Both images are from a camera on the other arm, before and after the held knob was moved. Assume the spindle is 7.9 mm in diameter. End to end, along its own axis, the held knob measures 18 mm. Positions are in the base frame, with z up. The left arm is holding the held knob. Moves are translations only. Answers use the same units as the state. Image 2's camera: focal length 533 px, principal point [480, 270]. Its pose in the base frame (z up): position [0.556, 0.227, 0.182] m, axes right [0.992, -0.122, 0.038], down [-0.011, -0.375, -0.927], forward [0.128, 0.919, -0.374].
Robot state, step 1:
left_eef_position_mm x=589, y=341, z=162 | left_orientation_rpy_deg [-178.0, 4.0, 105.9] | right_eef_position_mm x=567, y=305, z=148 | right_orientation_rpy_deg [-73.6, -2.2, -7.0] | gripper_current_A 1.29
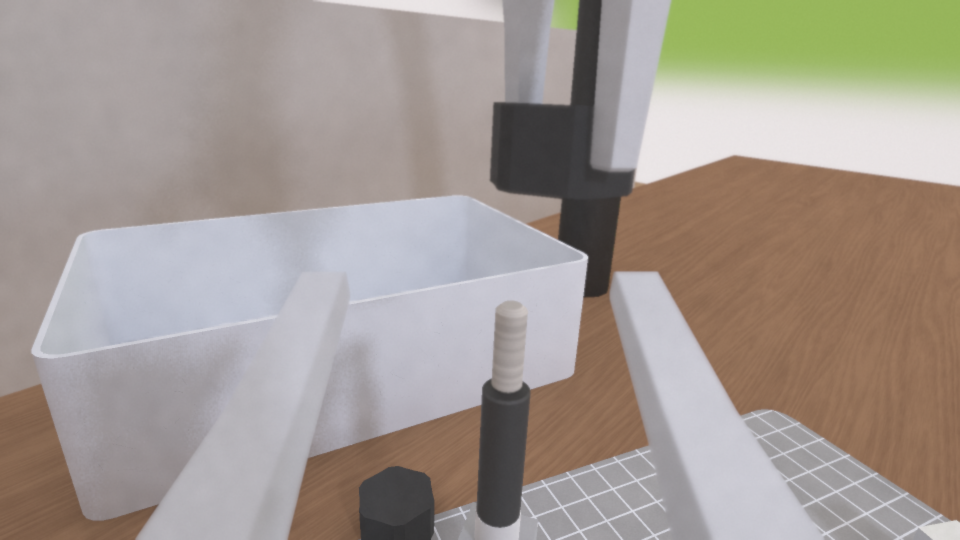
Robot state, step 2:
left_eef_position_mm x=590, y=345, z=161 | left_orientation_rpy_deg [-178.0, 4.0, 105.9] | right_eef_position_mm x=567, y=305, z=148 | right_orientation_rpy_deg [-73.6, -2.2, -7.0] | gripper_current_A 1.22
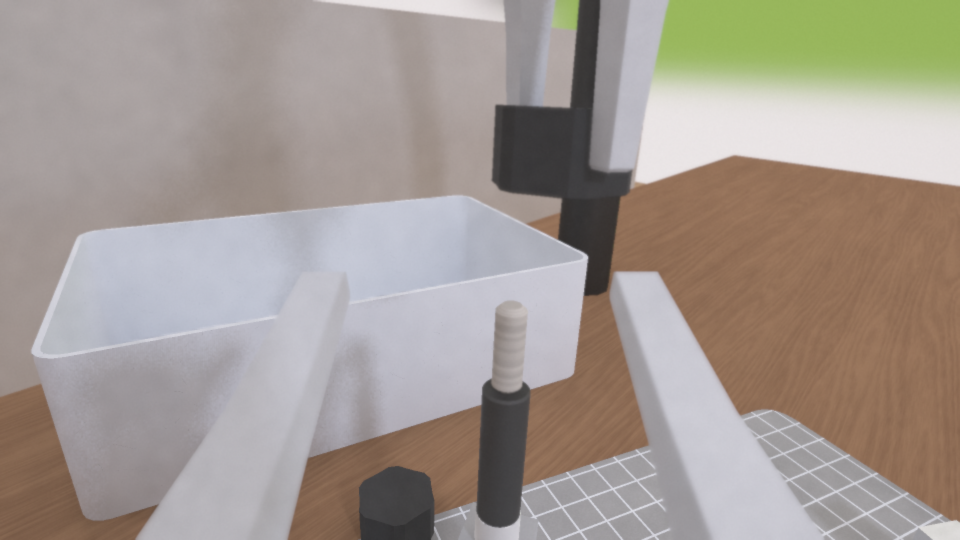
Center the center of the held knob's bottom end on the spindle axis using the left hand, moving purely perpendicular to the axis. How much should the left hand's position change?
x=-9, y=-2, z=0
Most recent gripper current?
1.22 A
